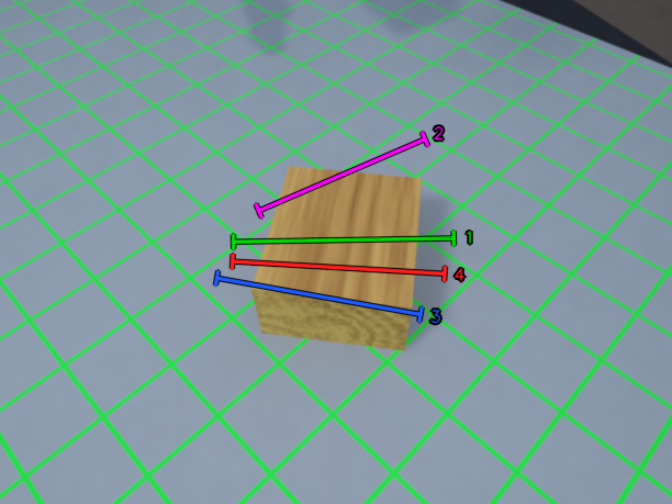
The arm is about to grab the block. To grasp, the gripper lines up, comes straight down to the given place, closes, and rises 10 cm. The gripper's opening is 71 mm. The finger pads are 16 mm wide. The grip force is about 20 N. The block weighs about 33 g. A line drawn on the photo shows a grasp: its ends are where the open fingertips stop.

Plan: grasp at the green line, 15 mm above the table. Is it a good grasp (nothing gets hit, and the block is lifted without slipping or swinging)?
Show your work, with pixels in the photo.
Open fingertips: (233, 241) and (453, 238)
Way in: clear.
The fingers overlap it by 9 mm from their tips.
Width at the pads: 47 mm
Once gripped, the pads press on it about 10° from head-on.
Weight: about 33 g
Center of mass: (343, 253), 3 mm horizontally from the middle of where it's gripped
The pads can hold that.
Answer: Yes
